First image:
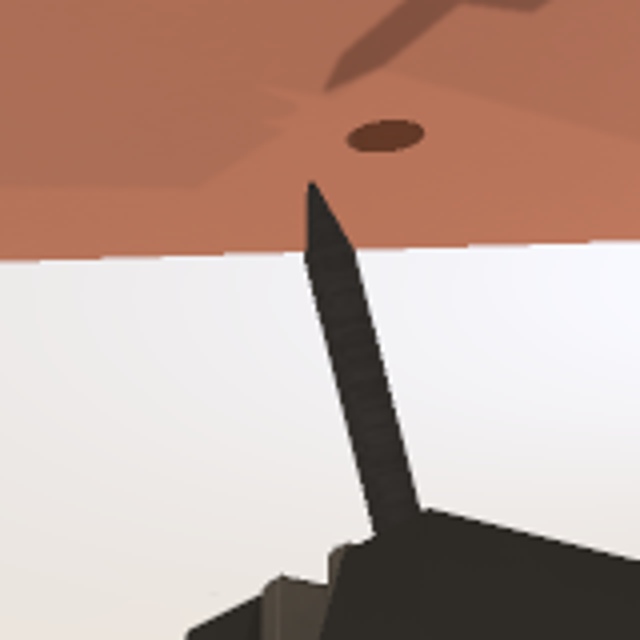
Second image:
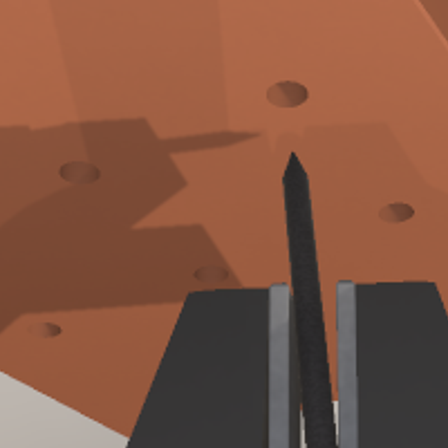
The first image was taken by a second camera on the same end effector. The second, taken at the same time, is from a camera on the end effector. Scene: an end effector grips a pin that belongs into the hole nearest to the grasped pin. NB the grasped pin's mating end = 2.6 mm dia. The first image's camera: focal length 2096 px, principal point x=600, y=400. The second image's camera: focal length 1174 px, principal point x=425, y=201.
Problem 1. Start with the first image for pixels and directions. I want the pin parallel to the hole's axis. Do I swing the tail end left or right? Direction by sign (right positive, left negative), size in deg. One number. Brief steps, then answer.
Tip at x=311, y=182
10 mm back along its center line: x=359, y=371
If it were straight, that would be at x=333, y=369
The difference has a component of 24.9 px right
At about 20.16 px/mm, that's 24.9 / 20.16 = 1.2 mm
Its tail end leans asin(1.2 / 10) = 7° that way, so its tip points left
Final answer: -7
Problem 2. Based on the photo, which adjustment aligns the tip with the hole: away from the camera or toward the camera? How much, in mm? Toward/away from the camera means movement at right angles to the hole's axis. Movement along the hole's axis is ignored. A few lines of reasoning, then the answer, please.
The first image: tip at x=311, y=182, hole at x=385, y=136
The second image: tip at x=292, y=153, hole at x=287, y=94
Let g be the gap along the axis, d the offset away from the first image's camera, and s the offset to the right in the first image
s ≈ -4.1 mm
In the first image it looks 1.9 mm out along the axis: 0.92 g + 0.4 d + 0.01 s = 1.9
In the second image it looks 6.0 mm out along the axis: 0.77 g - 0.42 d - 0.47 s = 6.0
Solving: g = 3.5 mm, d = -3.2 mm
Final answer: 3.2 mm away
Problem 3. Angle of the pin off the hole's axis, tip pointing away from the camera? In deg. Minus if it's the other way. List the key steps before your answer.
If it were straight, the pin would be seen about 68° from end-on
It's seen about 77° from end-on
Its tail end leans 77 - 68 = 9° away from the camera, so its tip points toward the camera
Final answer: -9
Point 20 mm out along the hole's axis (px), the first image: x=433, y=501
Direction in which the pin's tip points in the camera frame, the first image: [-0.26, -0.96, 0.09]
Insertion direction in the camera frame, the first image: [-0.15, -0.95, 0.27]
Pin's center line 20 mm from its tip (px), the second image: x=307, y=300
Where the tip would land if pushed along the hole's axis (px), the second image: x=291, y=126
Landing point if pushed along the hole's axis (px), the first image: x=303, y=120
